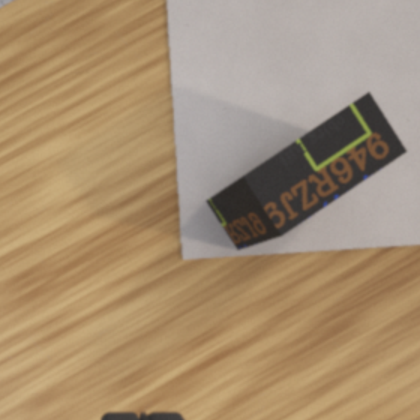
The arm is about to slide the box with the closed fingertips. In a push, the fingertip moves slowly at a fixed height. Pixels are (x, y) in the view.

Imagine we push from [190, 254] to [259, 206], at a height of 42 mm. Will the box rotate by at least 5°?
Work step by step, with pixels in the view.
In the view, it goes mostly right.
The center of mass is at [297, 178]. Projected to the push's height, it's at [310, 171].
The push's line passes through the center of mass.
Pushing right, through the center of mass, slides it with almost no turn.
Answer: No
